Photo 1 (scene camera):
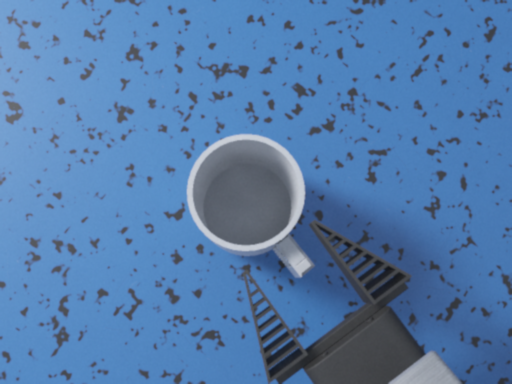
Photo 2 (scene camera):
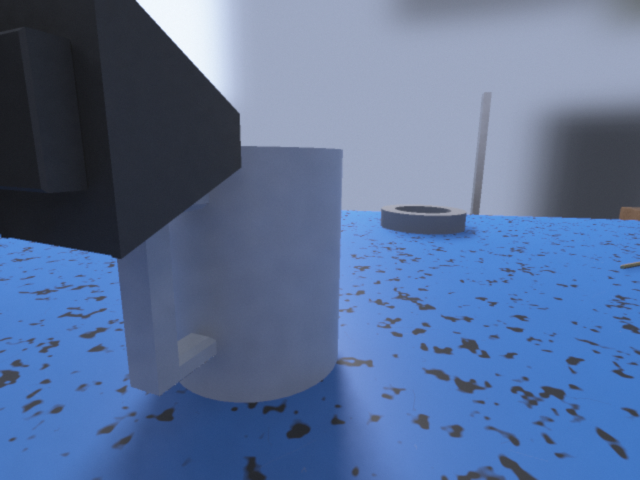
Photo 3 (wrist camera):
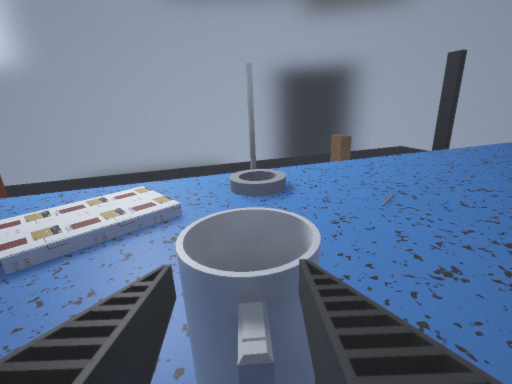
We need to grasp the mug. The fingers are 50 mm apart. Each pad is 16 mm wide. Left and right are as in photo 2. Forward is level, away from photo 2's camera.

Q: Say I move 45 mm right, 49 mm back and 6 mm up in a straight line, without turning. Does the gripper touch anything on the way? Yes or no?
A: No
